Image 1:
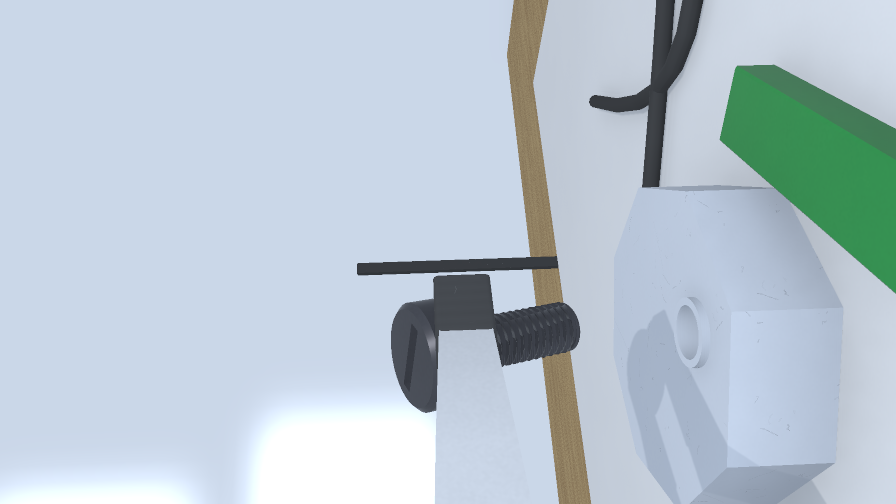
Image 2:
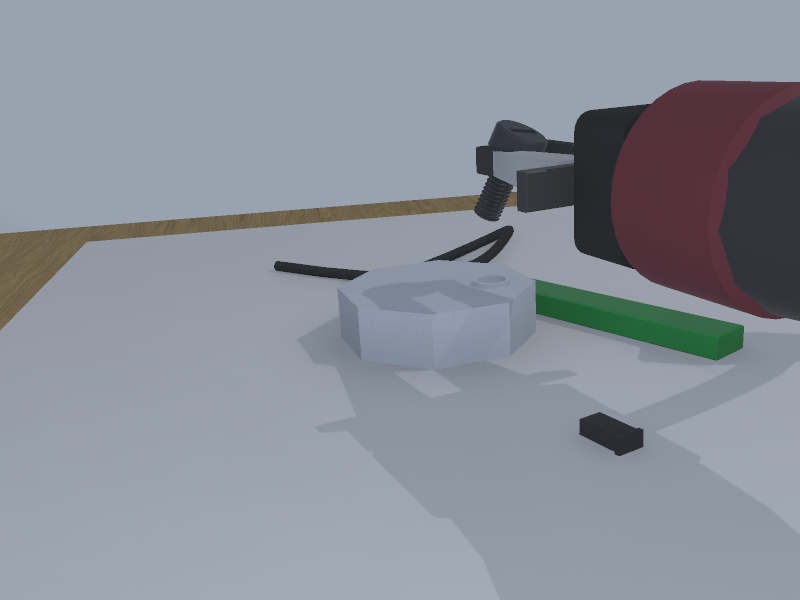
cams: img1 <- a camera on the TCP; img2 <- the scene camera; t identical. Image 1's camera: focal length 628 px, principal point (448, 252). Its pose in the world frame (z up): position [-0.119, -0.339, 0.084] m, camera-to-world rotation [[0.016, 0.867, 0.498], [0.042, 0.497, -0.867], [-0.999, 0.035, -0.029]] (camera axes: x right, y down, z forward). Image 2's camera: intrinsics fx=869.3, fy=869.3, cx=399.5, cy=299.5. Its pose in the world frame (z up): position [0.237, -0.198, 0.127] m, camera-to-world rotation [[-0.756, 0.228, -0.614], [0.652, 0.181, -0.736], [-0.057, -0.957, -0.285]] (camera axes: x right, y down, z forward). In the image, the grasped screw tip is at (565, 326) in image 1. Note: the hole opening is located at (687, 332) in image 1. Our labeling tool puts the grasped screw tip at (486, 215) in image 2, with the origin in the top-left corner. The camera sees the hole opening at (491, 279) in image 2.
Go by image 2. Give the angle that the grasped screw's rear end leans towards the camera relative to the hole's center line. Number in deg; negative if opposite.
12

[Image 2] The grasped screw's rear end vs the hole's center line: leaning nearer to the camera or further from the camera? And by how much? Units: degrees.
12 degrees nearer

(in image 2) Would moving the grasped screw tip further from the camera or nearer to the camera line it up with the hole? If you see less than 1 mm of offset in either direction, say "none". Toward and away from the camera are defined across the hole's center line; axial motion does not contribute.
nearer

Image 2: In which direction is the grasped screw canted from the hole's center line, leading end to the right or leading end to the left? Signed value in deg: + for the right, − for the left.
-24

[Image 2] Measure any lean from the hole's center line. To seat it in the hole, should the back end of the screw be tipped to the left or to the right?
left
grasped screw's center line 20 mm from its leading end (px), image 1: (492, 341)
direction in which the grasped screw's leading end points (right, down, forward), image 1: [0.88, -0.11, 0.46]
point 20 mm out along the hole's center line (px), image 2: (490, 234)
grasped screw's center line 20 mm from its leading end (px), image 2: (504, 174)
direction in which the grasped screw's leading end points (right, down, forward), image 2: [-0.33, 0.82, 0.47]
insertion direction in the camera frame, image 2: [0.06, 0.96, 0.29]
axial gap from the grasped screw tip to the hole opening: 28.0 mm
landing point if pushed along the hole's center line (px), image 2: (487, 277)
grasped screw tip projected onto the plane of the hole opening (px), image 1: (683, 321)
